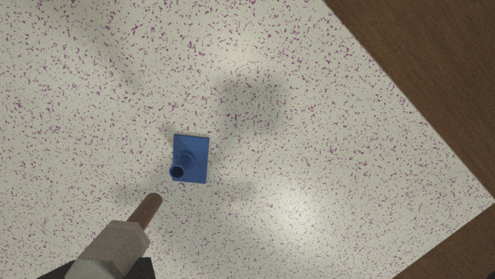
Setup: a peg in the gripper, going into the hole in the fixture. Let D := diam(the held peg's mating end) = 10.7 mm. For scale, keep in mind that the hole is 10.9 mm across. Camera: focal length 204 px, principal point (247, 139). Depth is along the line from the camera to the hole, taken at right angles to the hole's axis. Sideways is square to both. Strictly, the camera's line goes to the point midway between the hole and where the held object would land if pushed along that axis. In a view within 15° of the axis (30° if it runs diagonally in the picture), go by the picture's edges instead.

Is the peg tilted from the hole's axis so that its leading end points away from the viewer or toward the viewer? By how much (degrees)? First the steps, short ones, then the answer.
Leading end at (154, 199)
50 mm back along its center line: (103, 269)
If it were straight, that would be at (103, 269)
The difference has a component of 0.0 px away from the viewer
At about 1.91 px/mm, that's 0.0 / 1.91 = 0.0 mm
Its back end leans asin(0.0 / 50) = 0° that way
Answer: 0°
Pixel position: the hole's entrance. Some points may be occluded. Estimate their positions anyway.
(177, 172)
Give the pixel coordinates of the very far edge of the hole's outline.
(173, 177)
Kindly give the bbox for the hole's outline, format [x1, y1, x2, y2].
[170, 166, 183, 178]
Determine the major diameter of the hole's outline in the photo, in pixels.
13 px
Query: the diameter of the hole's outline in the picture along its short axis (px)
11 px
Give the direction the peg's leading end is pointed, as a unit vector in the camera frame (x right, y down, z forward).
[-0.03, -0.28, 0.96]
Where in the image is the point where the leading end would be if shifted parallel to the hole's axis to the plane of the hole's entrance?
(174, 171)
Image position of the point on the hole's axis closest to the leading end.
(157, 201)
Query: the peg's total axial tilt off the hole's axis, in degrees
0°
